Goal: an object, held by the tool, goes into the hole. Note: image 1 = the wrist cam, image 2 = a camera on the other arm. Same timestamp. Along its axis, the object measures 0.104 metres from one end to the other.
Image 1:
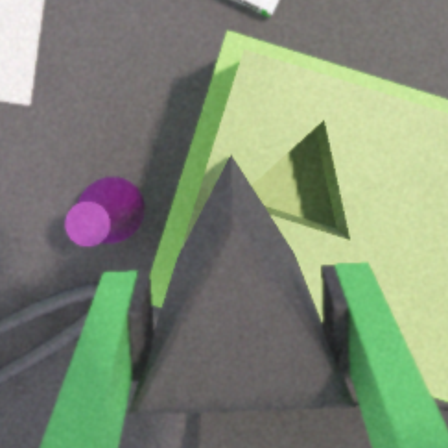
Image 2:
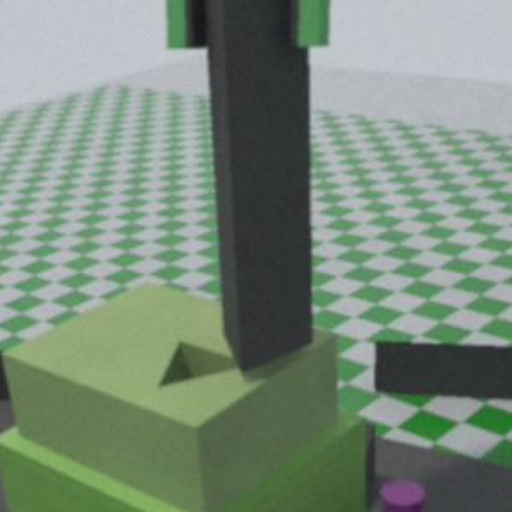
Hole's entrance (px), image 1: (302, 187)
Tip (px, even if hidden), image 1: (234, 221)
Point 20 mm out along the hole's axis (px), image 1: (310, 192)
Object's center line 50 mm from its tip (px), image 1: (235, 261)
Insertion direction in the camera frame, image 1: [0.04, -0.02, 1.00]
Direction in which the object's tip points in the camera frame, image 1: [0.04, -0.07, 1.00]
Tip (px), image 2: (259, 352)
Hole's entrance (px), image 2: (197, 363)
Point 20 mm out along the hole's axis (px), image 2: (190, 296)
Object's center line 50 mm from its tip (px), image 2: (251, 168)
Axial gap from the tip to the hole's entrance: 2 mm
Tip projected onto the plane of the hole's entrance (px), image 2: (259, 357)
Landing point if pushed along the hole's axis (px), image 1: (234, 220)
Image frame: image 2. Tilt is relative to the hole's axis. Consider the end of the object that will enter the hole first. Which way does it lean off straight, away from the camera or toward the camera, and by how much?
Toward the camera, 3°
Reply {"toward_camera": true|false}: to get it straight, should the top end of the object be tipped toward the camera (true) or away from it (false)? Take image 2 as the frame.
{"toward_camera": true}
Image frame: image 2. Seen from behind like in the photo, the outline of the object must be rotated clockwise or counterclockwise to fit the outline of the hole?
clockwise
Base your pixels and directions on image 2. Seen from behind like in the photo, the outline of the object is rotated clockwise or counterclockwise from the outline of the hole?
counterclockwise
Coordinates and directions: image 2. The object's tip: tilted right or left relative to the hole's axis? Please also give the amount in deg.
Left, 1 deg
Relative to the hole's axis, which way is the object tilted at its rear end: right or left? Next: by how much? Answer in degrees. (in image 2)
Right, 1 deg
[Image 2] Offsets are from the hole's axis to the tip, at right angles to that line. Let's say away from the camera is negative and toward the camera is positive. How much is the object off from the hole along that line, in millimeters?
-1 mm
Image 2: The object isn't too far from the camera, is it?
Yes, it is.
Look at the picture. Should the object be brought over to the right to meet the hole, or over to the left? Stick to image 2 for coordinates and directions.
left
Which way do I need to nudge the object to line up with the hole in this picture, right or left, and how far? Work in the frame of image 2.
Left, 17 mm
